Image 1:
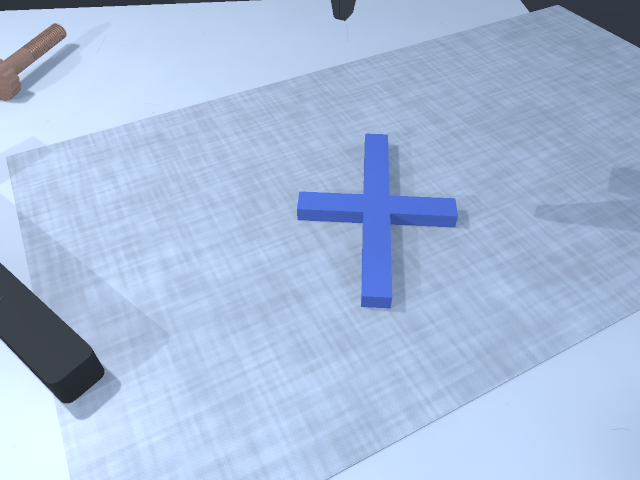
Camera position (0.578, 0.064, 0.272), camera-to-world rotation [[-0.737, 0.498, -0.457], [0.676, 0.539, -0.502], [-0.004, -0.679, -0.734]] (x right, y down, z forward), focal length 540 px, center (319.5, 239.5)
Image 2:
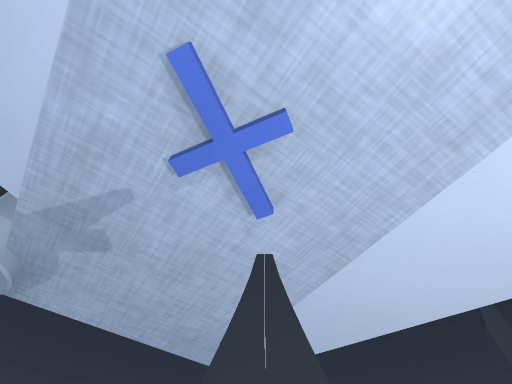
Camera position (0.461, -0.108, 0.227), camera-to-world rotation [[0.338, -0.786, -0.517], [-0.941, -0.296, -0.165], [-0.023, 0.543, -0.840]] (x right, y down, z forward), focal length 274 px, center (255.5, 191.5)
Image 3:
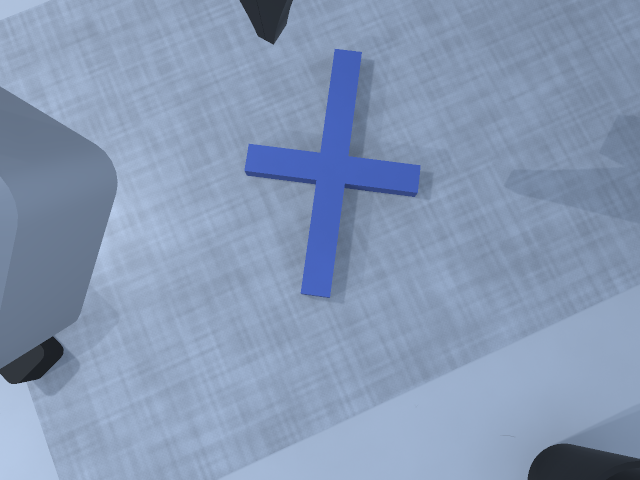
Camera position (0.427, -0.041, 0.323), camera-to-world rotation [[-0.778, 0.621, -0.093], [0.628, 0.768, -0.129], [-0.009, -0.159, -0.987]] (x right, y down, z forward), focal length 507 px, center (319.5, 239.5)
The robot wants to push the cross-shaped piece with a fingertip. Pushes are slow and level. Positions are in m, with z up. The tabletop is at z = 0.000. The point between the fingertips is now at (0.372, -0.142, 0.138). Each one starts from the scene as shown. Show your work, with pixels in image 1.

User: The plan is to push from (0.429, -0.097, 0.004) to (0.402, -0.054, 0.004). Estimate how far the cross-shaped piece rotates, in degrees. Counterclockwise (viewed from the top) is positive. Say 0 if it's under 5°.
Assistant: Center of mass: (376, 209)
Path: (321, 272) to (400, 289)
Looking along the push, its line passes 0.065 m right of the center of mass.
Pushing on the right turns it counterclockwise.
Answer: 18

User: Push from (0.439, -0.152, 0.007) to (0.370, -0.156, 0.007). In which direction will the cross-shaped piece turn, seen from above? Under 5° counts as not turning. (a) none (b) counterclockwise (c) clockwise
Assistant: Center of mass: (376, 209)
Path: (256, 231) to (327, 182)
Looking along the push, its line passes 0.043 m left of the center of mass.
Pushing on the left turns it clockwise.
Answer: c

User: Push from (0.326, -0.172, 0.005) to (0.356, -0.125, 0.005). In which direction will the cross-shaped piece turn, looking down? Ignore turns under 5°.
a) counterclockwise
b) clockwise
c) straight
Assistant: Center of mass: (376, 209)
Path: (353, 150) to (370, 197)
Looking along the push, its line passes 0.001 m right of the center of mass.
The fingertip meets that side 76° from head-on, so it slides along it, and the force ends up left of the center of mass.
That turns it clockwise.
Answer: b

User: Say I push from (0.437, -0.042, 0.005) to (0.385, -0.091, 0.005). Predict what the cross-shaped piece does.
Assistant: Center of mass: (376, 209)
Path: (376, 333) to (376, 242)
The line of the push goes through the center of mass.
That leaves almost no lever to turn it.
Answer: It slides along with almost no turn.

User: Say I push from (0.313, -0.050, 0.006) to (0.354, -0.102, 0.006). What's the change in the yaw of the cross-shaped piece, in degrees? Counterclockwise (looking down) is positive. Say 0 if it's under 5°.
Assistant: Center of mass: (376, 209)
Path: (492, 221) to (395, 210)
The line of the push goes through the center of mass.
That leaves almost no lever to turn it.
Answer: 0

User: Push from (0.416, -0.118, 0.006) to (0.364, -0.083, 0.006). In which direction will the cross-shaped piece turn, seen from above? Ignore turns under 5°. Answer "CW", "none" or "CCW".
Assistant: Center of mass: (376, 209)
Path: (314, 242) to (407, 232)
Looking along the push, its line passes 0.026 m right of the center of mass.
Pushing on the right turns it counterclockwise.
Answer: CCW

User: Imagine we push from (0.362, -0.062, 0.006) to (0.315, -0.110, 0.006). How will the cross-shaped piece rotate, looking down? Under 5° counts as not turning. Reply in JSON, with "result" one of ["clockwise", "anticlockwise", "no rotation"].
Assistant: Center of mass: (376, 209)
Path: (432, 248) to (422, 180)
Looking along the push, its line passes 0.036 m right of the center of mass.
Pushing on the right turns it counterclockwise.
Answer: {"result": "anticlockwise"}

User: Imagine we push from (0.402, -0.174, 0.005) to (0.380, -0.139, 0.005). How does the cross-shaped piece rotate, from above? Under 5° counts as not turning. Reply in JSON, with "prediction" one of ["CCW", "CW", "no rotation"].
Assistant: Center of mass: (376, 209)
Path: (278, 193) to (332, 202)
Looking along the push, its line passes 0.001 m right of the center of mass.
That leaves almost no lever to turn it.
Answer: {"prediction": "no rotation"}
